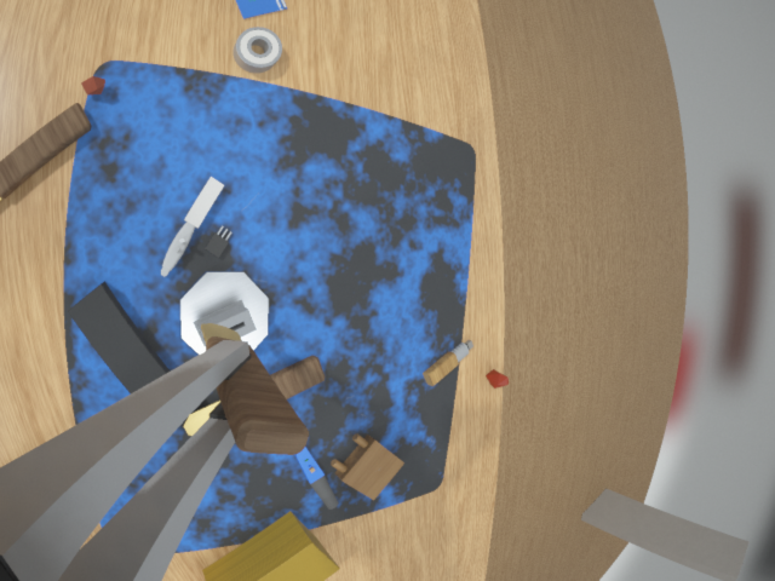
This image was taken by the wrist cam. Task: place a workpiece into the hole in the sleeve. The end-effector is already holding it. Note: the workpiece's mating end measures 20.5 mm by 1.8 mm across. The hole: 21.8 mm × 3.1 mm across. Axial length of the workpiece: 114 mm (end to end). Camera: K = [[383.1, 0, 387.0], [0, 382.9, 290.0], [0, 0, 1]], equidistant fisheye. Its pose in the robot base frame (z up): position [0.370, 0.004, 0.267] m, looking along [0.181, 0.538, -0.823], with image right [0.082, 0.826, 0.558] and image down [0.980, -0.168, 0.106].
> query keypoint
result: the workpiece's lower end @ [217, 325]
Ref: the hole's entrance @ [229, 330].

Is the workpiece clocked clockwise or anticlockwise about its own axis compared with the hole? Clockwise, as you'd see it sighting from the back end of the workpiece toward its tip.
Clockwise
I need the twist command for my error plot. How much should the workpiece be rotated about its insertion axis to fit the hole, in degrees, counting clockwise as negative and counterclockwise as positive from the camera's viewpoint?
37.5°
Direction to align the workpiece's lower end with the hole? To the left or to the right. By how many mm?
11 mm right
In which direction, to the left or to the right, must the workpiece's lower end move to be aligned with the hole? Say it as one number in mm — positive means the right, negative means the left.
11
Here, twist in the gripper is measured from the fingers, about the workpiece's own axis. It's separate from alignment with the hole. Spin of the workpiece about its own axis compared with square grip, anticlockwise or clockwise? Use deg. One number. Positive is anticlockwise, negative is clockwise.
-20.1
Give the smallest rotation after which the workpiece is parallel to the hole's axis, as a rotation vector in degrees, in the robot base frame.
[-2, -6, 0]
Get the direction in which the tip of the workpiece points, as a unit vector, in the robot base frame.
[-0.10, 0.04, -0.99]
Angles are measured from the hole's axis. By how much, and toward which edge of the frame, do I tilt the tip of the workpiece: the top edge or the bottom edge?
6.0° toward the bottom edge
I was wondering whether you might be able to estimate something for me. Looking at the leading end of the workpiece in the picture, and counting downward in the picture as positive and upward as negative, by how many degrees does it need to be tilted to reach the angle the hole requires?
+6.0°
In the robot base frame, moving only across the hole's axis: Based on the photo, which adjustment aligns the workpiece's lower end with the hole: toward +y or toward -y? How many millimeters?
10 mm +y
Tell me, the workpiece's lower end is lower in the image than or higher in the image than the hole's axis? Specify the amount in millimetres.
9 mm higher
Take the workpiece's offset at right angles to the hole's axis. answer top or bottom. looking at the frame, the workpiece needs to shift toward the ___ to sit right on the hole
bottom
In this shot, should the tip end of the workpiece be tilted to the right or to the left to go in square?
It should be tilted to the left.
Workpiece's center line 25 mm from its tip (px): [224, 340]
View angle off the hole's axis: 15.8°
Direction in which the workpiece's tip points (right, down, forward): [-0.53, -0.21, 0.82]
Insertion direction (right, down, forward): [-0.56, -0.11, 0.82]
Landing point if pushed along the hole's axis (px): [211, 317]
